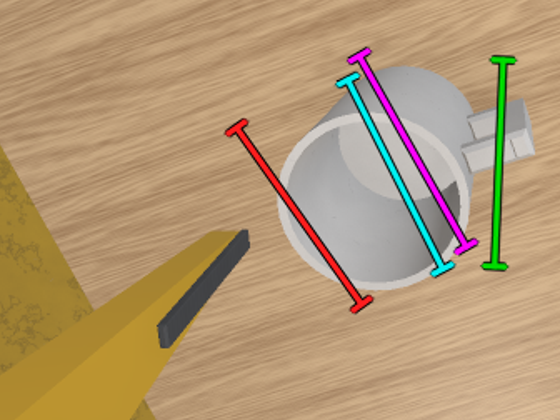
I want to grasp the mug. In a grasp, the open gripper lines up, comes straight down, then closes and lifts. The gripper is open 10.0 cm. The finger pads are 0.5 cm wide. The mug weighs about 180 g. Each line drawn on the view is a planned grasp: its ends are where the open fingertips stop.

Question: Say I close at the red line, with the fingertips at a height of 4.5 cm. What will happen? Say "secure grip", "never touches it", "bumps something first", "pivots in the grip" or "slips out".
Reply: never touches it
